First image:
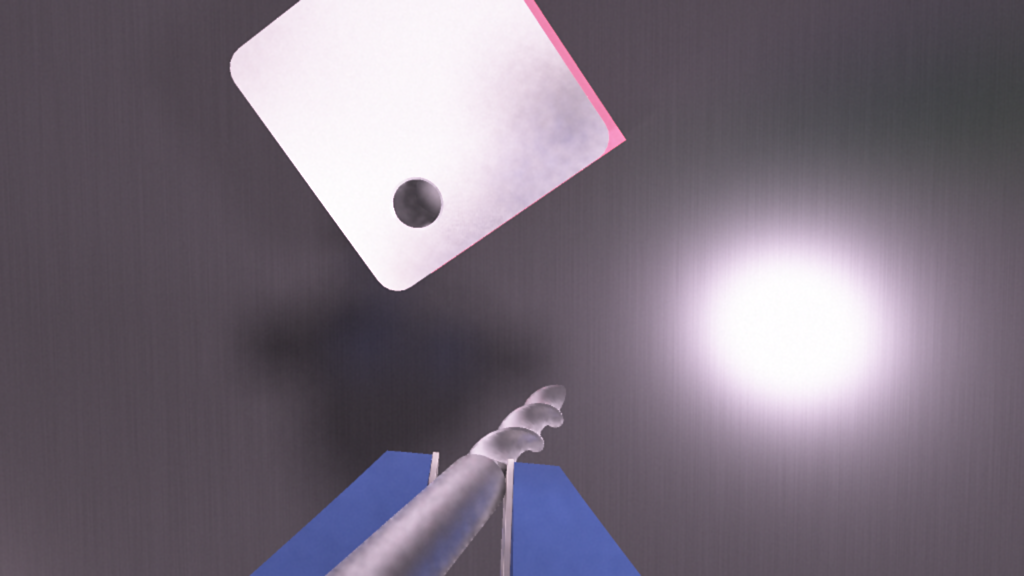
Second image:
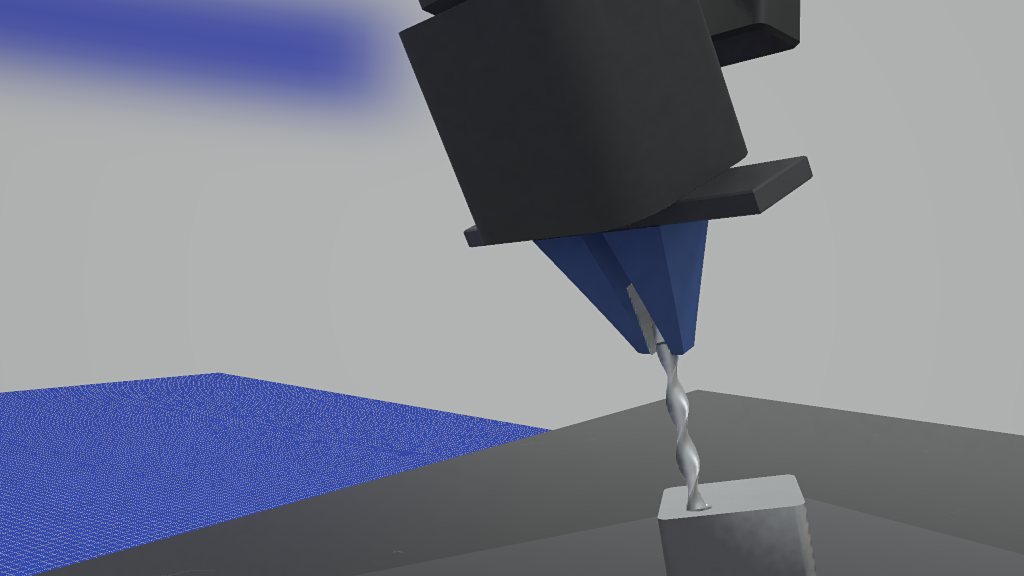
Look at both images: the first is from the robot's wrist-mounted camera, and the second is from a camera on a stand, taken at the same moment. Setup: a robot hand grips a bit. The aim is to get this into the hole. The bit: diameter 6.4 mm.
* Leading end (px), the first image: [553, 402]
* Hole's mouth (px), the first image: [416, 204]
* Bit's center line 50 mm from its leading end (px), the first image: [470, 490]
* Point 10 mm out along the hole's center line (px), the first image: [404, 211]
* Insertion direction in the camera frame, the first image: [0.07, -0.20, 0.98]
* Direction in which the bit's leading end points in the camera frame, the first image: [0.22, -0.05, 0.97]
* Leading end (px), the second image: [696, 509]
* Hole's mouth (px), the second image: [698, 508]
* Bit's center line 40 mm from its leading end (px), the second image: [671, 369]
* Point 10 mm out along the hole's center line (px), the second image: [694, 476]
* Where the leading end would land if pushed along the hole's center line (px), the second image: [701, 539]
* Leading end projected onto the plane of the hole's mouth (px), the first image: [554, 385]

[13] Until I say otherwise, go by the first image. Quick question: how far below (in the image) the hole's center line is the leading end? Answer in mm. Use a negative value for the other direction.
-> 31

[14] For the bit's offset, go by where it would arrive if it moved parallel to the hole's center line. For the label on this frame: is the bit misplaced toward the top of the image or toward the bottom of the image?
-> Bottom

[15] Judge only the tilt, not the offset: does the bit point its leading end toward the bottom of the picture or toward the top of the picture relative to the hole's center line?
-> Down

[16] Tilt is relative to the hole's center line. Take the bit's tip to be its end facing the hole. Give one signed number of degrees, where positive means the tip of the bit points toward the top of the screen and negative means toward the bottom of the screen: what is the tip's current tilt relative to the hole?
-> -9

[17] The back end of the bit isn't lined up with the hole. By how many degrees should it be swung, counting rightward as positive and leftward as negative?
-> +9°

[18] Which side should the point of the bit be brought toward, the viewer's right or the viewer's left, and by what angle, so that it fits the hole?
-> The viewer's left, 9°

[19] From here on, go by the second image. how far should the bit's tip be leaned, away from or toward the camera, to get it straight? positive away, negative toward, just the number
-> +12°

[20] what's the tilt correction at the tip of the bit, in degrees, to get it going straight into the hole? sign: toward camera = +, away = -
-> -12°
